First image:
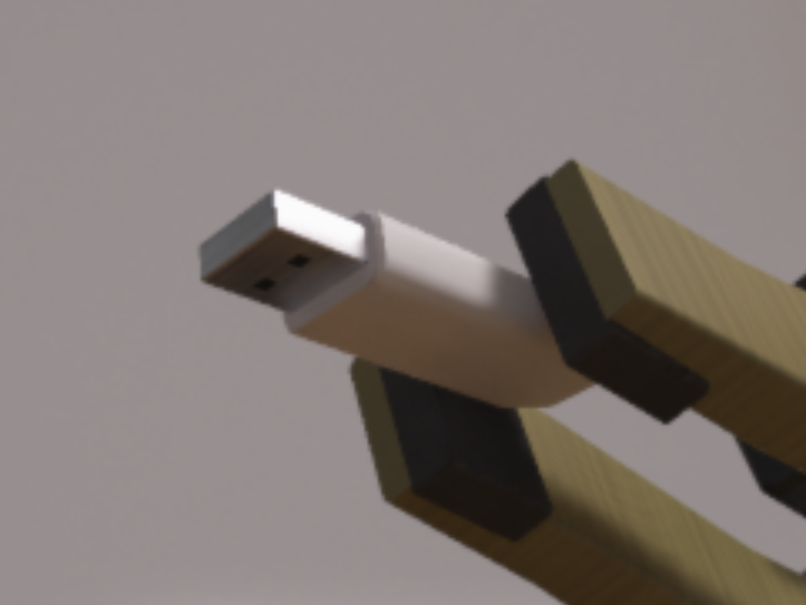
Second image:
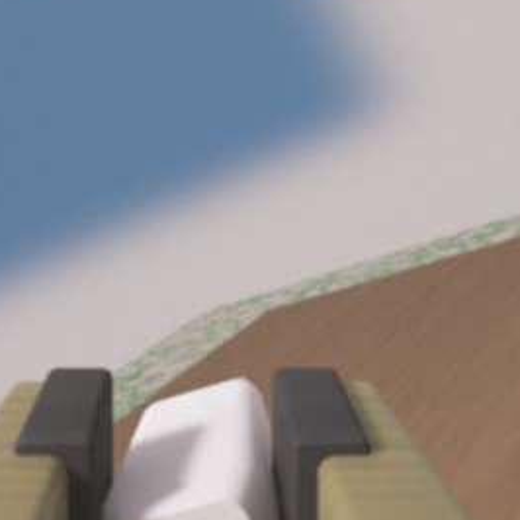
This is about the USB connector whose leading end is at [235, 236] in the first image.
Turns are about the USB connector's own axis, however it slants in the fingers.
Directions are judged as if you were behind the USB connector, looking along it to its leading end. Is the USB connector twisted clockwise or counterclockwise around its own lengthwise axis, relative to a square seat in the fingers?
Counterclockwise
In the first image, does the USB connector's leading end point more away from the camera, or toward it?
Toward
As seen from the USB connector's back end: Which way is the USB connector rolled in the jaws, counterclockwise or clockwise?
Counterclockwise
